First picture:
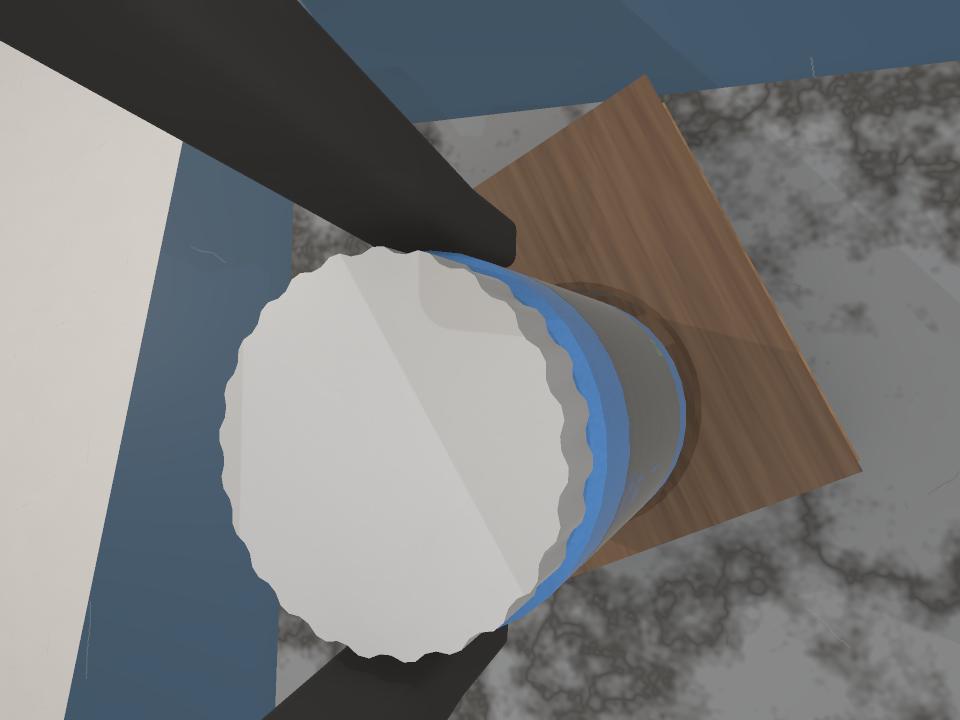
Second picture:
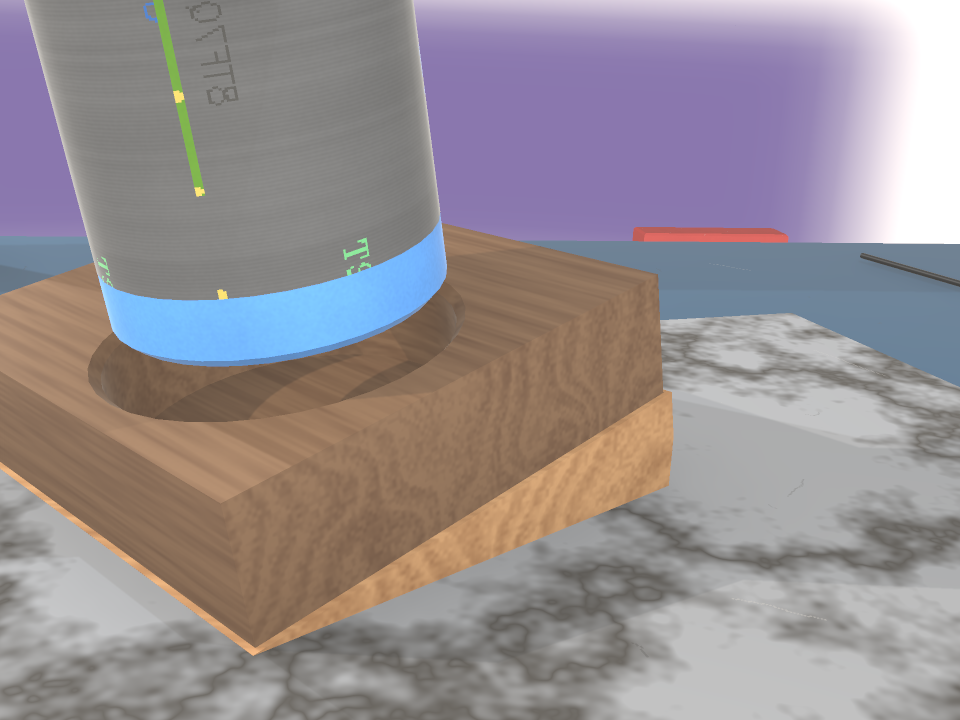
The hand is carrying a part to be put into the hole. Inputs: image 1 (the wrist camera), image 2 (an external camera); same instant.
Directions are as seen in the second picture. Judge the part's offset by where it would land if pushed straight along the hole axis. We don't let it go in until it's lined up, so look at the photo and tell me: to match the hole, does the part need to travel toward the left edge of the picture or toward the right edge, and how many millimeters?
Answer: Toward the left edge, 2.0 mm
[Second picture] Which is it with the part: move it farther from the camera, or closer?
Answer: Move it farther from the camera, 1.1 mm.
